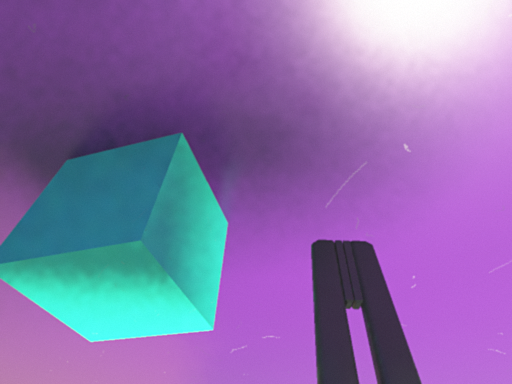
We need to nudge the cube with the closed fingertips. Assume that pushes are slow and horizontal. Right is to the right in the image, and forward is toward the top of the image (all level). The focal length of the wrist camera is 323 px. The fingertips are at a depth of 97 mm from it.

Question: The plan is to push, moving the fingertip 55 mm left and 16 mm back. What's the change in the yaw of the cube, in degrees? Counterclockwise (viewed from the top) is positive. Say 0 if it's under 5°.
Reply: 0

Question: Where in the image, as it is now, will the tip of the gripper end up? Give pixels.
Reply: (168, 269)

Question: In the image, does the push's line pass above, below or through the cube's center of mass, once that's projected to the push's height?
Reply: Through it

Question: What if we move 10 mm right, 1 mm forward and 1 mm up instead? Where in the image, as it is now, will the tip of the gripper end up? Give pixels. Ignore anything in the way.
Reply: (375, 246)

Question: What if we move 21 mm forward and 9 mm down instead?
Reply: (349, 171)

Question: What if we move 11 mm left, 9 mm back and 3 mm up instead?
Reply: (301, 268)

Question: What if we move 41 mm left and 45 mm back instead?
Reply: (217, 313)

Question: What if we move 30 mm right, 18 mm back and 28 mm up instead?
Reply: (457, 371)
